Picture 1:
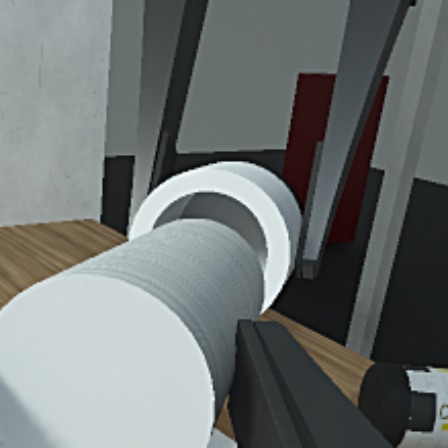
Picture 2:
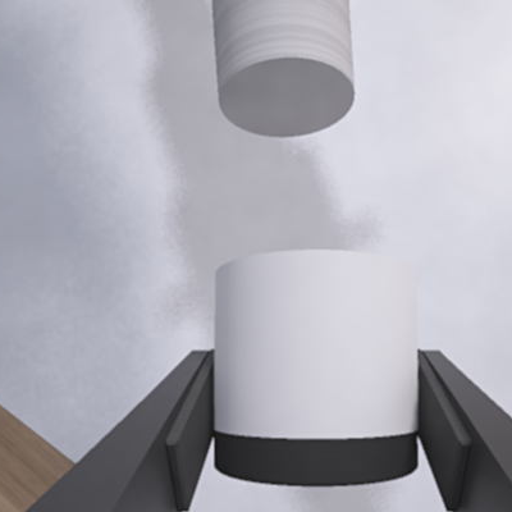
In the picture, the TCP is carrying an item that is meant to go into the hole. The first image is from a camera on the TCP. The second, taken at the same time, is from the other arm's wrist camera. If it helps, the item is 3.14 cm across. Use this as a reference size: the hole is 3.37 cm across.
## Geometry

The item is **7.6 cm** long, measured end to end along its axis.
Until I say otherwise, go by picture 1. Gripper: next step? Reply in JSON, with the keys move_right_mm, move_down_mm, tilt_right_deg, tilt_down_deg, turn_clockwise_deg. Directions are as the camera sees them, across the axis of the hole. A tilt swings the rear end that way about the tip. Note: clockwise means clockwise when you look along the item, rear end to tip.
{"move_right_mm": -6.6, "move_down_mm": -0.5, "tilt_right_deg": -4, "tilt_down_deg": 3, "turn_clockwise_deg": 0}
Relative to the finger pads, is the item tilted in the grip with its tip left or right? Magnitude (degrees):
right, 16 degrees
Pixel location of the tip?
(192, 289)
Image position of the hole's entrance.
(205, 253)
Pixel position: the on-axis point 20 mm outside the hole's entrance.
(187, 267)
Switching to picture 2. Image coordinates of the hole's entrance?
(315, 279)
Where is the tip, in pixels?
(287, 103)
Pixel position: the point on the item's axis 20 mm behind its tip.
(281, 16)
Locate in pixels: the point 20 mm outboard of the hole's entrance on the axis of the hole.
(315, 192)
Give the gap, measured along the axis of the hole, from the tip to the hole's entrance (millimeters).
41.1 mm
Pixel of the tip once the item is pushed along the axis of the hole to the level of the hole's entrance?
(287, 279)
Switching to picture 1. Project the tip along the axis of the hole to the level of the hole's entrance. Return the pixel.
(229, 256)
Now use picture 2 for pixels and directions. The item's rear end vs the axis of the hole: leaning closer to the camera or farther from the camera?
closer
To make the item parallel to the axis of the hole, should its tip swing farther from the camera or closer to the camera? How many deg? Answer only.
closer, 3 degrees
